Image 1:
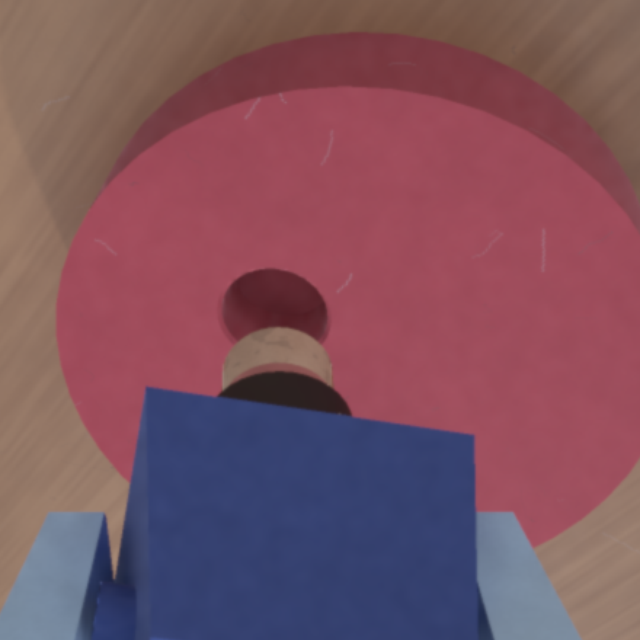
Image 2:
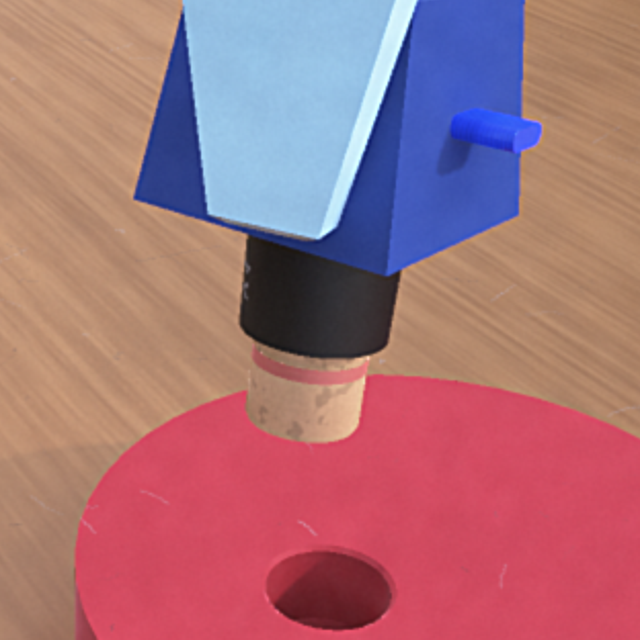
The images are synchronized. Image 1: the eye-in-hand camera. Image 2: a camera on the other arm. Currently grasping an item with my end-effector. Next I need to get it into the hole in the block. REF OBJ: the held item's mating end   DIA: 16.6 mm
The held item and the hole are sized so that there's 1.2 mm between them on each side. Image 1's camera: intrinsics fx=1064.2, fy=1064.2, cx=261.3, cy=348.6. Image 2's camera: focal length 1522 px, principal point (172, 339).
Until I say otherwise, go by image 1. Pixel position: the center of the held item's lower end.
(277, 369)
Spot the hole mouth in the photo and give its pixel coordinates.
(273, 316)
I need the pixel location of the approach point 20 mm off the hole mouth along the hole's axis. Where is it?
(256, 387)
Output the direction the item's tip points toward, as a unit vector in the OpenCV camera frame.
[0.00, -0.60, 0.80]
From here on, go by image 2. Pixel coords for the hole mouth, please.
(328, 585)
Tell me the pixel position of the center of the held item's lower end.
(301, 418)
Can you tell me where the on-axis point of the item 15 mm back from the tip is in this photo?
(314, 323)
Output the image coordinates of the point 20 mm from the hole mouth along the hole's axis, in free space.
(340, 475)
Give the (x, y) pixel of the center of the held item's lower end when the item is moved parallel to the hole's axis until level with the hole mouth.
(289, 556)
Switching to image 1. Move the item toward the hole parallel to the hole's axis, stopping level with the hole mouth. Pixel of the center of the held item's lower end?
(297, 280)
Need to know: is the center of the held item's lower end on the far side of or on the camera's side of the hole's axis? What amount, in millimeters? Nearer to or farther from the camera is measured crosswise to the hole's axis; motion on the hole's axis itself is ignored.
8.5 mm to the camera's side
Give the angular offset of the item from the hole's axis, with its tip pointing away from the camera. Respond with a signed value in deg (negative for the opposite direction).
1
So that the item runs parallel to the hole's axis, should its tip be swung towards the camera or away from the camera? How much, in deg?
1 degree towards
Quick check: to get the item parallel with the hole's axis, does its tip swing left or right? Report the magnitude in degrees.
8 degrees right
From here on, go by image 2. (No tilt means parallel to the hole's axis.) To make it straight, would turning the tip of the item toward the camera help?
No
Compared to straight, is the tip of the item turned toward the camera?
Yes
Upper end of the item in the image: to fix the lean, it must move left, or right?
left
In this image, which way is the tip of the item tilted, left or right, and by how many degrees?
Left, 2 degrees
